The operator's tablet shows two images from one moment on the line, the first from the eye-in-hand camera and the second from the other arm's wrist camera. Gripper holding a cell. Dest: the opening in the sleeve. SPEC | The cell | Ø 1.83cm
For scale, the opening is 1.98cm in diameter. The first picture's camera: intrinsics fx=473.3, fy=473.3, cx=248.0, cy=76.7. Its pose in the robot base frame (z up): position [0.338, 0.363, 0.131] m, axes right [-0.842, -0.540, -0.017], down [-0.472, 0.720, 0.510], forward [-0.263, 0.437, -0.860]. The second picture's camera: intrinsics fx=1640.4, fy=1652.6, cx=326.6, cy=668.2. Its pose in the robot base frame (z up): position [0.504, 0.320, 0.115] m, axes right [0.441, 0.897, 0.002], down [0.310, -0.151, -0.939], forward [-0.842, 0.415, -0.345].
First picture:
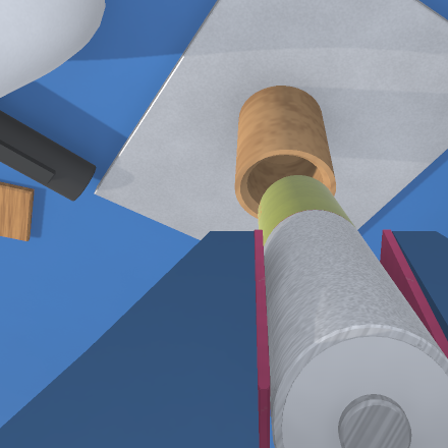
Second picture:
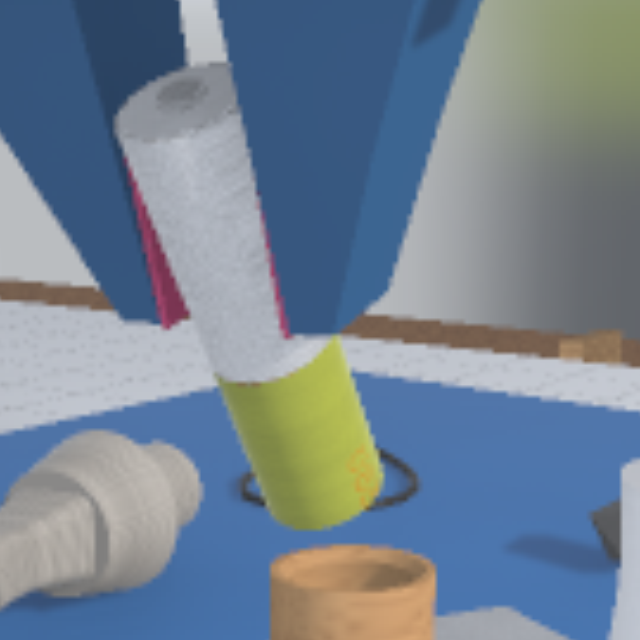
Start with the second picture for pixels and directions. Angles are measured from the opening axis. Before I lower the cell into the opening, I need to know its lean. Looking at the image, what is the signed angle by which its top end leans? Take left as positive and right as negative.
16°

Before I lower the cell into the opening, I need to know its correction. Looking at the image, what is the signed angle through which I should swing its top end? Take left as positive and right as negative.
-16°

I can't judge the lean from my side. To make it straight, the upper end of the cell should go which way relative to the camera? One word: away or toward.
away

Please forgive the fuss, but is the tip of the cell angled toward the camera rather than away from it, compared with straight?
No

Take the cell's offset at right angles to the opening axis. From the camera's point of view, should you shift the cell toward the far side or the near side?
The far side

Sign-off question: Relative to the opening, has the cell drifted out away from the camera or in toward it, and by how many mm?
In toward the camera, 3.1 mm
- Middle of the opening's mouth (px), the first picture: [285, 189]
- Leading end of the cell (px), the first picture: [297, 214]
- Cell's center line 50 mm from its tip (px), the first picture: [340, 335]
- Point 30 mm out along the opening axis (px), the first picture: [292, 294]
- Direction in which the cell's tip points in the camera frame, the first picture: [0.00, -0.01, 1.00]
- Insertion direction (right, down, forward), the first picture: [0.02, -0.51, 0.86]
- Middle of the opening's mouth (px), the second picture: [352, 567]
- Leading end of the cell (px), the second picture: [325, 490]
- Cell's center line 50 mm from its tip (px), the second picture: [221, 204]
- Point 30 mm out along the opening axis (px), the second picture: [353, 374]
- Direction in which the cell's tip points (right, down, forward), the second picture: [0.27, 0.66, 0.70]
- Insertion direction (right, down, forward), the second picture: [0.00, 0.94, 0.34]
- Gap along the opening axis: 13.2 mm
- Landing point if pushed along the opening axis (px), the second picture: [325, 573]
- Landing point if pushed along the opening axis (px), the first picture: [294, 175]
